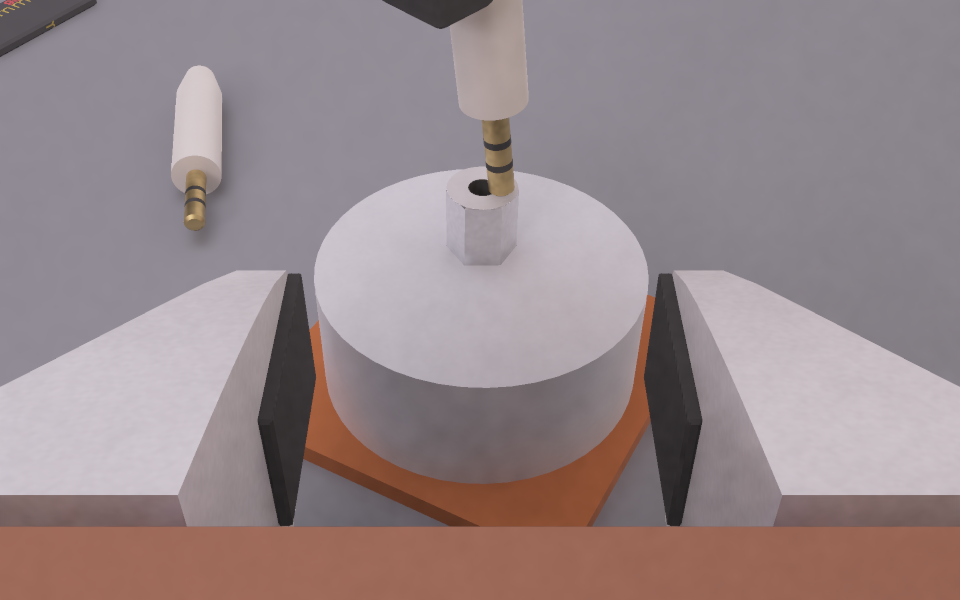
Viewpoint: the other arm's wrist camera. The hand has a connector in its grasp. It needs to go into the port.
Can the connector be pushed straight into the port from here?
Not yet. Tilt the connector's rear end 6° right, pivoting on its tip. Shift the connector 2.6 mm left and 1.0 mm away from the camera. Then slide it straight in.

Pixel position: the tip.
[501, 190]

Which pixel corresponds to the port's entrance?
[482, 187]

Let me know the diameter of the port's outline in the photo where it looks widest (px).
29

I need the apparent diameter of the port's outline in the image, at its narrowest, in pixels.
17

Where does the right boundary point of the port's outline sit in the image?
[496, 188]

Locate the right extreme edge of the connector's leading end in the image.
[511, 190]

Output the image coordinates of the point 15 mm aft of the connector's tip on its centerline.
[493, 93]

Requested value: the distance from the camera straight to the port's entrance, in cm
14.3 cm

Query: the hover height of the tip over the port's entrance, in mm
0.3

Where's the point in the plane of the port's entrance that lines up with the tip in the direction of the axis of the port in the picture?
[501, 192]
